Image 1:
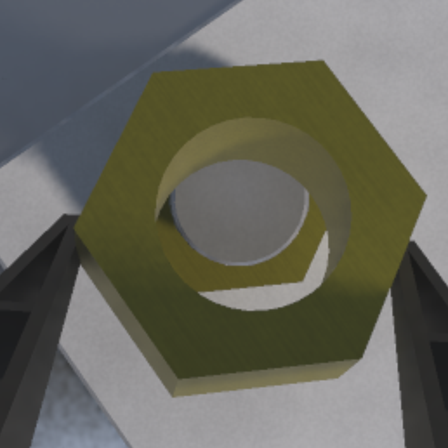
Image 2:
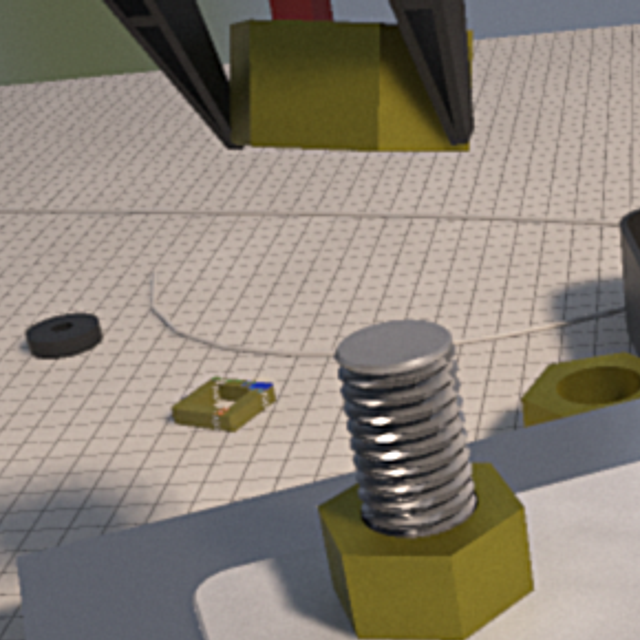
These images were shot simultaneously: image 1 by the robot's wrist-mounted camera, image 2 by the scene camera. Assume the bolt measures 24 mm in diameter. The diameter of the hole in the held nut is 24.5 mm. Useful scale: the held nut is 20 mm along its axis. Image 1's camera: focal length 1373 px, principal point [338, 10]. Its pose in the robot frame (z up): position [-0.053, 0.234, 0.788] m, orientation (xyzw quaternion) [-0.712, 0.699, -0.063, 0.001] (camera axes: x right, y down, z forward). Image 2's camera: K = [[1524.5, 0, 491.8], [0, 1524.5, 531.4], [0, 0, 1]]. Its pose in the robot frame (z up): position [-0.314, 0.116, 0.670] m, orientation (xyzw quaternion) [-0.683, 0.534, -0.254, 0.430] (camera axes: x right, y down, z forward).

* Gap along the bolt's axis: 40 mm
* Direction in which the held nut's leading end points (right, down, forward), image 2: [-0.03, 0.96, 0.27]
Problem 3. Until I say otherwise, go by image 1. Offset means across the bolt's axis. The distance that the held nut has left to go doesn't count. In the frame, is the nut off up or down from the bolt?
down
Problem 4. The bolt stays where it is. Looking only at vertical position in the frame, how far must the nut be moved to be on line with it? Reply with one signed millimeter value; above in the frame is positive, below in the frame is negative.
+5 mm
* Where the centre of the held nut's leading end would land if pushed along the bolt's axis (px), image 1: [236, 226]
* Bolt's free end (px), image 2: [393, 341]
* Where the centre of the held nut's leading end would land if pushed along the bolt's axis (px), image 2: [381, 352]
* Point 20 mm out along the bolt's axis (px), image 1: [242, 202]
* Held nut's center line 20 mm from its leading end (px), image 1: [254, 212]
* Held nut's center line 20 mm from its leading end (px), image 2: [349, 29]
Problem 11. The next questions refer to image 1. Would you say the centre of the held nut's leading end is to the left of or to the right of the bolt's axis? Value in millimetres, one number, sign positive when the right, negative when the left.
-1
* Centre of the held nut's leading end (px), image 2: [348, 147]
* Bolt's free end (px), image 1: [240, 196]
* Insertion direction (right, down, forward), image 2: [0.11, 0.86, 0.50]
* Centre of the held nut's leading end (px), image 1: [241, 245]
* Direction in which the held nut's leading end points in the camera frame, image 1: [-0.15, 0.37, 0.92]
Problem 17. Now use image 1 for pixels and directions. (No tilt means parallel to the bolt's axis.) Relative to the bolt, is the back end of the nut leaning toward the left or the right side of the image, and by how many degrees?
Toward the right side, 4 degrees
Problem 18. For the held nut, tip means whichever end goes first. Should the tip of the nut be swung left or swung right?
It should be swung right.
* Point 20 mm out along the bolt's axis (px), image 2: [377, 243]
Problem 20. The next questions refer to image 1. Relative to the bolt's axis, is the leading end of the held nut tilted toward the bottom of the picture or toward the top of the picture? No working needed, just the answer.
Down
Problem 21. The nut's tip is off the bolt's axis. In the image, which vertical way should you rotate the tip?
Up
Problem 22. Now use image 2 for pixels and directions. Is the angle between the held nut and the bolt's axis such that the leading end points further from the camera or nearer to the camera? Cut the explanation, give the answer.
Nearer
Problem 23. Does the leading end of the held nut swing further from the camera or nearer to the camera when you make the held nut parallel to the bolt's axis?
Further
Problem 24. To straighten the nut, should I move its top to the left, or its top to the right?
Top to the left
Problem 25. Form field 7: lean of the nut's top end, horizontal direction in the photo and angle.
Right, 10°
